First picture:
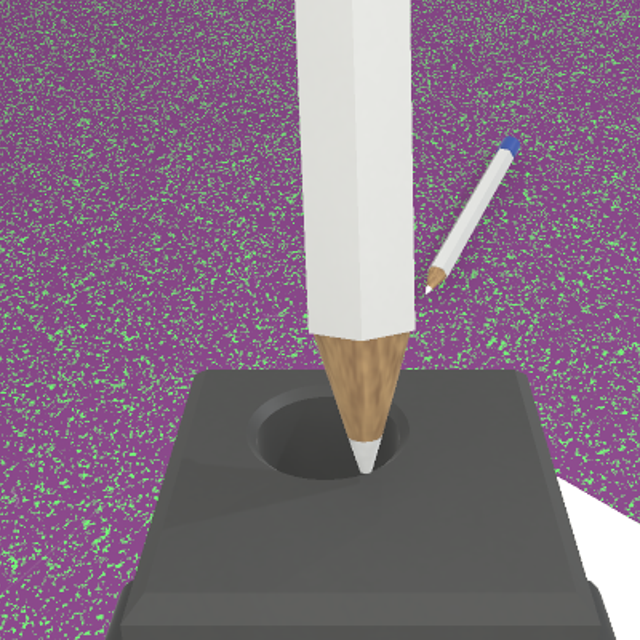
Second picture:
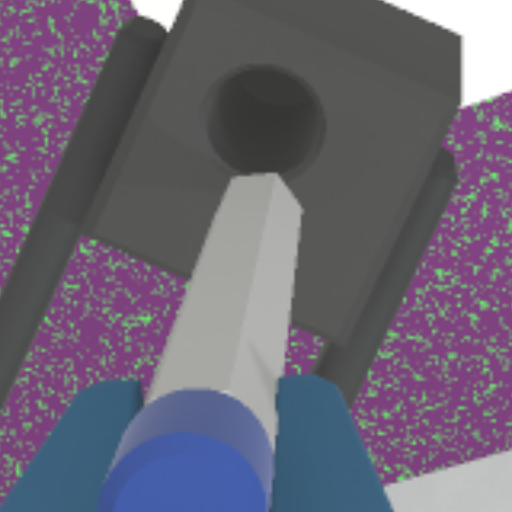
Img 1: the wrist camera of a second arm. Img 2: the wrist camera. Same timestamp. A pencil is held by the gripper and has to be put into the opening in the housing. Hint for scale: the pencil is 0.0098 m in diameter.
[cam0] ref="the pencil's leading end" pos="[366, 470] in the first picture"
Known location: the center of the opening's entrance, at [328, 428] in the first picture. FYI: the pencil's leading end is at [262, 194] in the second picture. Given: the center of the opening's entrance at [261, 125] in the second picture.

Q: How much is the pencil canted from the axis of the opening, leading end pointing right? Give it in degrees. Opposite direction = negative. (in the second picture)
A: 0
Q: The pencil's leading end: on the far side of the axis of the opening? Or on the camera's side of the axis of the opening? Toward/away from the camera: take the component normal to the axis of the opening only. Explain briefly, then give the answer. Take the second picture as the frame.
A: The second picture: leading end at [262, 194], opening at [261, 125]
The first picture: leading end at [366, 470], opening at [328, 428]
Let g be the gap along the axis, d the offset away from the second picture's camera, and s the offset to the right in the second picture
s ≈ 2.4 mm
In the second picture it looks 7.6 mm out along the axis: 0.34 g + 0.94 d - 0.01 s = 7.6
In the first picture it looks -3.6 mm out along the axis: 0.82 g - 0.57 d + 0.06 s = -3.6
Solving: g = 0.9 mm, d = 7.8 mm
Answer: Far side
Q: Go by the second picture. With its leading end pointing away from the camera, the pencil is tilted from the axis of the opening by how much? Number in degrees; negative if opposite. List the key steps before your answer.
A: If it were straight, the pencil would be seen about 22° from end-on
It's seen about 9° from end-on
Its rear end leans 22 - 9 = 13° towards the camera, so its leading end points away from the camera
Answer: +13
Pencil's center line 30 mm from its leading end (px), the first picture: [355, 116]
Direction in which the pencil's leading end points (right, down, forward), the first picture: [0.03, 0.97, 0.23]
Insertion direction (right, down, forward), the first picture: [0.00, 0.91, 0.43]
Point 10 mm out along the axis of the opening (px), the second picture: [252, 154]
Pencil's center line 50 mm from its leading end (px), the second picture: [241, 280]
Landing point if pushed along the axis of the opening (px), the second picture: [263, 191]
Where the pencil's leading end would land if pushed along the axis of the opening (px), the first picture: [366, 478]
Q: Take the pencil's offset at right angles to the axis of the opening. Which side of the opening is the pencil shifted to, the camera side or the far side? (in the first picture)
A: The camera side, 7.5 mm.
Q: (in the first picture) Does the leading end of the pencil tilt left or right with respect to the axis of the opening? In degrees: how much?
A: Right, 1°
